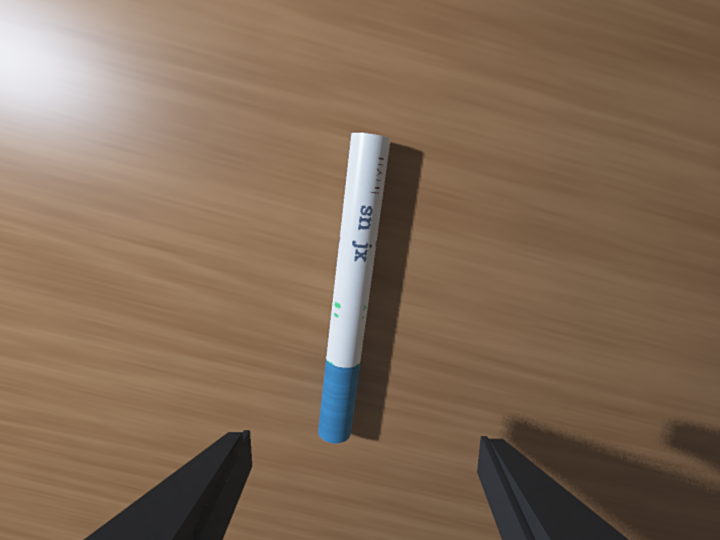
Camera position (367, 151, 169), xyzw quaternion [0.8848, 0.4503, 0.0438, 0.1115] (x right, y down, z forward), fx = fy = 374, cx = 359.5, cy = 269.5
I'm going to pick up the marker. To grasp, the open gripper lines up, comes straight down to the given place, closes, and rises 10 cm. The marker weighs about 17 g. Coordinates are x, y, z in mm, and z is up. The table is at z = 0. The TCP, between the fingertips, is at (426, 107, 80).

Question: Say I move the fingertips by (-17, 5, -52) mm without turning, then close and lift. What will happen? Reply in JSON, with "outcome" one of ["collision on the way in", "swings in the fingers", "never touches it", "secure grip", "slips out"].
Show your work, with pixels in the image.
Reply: Open fingertips: (273, 321) and (429, 324)
Their height above the table: 27 mm
Way in: clear.
Between the pads: nothing. They close 11 mm short of it.
Answer: {"outcome": "never touches it"}

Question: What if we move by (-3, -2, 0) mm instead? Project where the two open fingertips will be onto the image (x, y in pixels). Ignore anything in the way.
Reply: (238, 444) and (464, 450)

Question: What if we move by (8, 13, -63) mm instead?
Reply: (330, 346) and (474, 349)

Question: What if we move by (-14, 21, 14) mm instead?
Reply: (264, 404) and (544, 410)

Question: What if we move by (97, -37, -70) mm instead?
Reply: (357, 518) and (478, 522)

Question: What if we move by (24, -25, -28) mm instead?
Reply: (265, 473) and (434, 478)

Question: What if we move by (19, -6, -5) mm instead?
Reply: (281, 490) and (489, 496)
